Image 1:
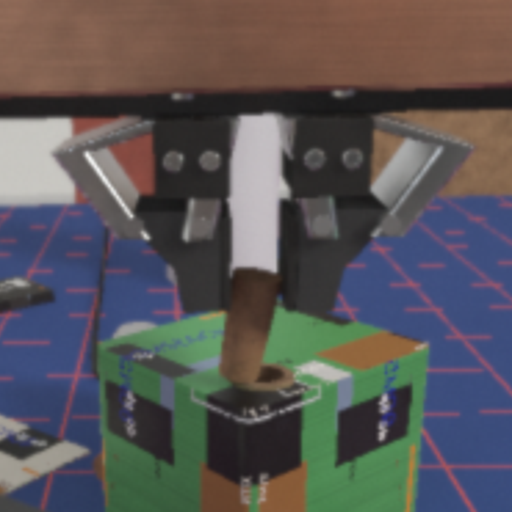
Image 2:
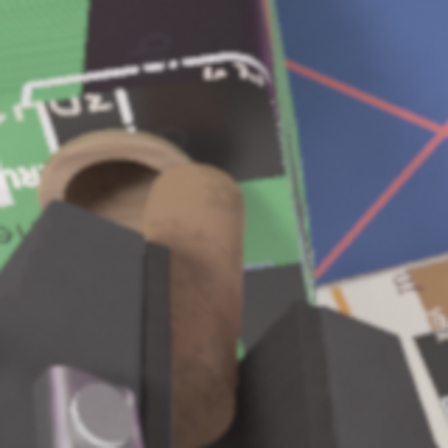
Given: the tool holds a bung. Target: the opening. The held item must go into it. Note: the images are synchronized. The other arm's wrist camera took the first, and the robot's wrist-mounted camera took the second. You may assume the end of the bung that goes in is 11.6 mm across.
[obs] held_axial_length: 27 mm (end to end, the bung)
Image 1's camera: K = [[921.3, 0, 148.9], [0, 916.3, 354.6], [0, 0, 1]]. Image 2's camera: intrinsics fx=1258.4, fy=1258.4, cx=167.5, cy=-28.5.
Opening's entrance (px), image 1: [261, 373]
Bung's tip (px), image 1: [237, 374]
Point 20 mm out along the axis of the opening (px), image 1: [262, 300]
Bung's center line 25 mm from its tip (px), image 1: [256, 282]
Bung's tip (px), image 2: [196, 203]
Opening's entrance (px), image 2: [119, 200]
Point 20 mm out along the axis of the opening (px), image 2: [112, 353]
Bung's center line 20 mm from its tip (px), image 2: [173, 342]
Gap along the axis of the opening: 2 mm
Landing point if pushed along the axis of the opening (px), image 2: [196, 189]
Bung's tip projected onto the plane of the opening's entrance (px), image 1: [237, 381]

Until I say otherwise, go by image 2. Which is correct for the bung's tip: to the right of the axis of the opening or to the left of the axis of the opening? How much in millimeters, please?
Right, 8 mm

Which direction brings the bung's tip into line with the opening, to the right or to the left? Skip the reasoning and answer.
Left

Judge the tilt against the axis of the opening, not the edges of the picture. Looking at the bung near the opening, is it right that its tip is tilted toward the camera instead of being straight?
No

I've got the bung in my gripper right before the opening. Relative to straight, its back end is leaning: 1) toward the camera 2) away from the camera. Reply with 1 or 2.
1

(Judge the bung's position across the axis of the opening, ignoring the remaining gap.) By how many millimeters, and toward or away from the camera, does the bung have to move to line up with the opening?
2 mm away from the camera.

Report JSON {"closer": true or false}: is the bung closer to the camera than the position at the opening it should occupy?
{"closer": true}

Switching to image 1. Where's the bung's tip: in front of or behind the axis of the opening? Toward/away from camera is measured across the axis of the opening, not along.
In front

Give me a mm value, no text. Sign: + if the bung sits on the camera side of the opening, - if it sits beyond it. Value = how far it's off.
6
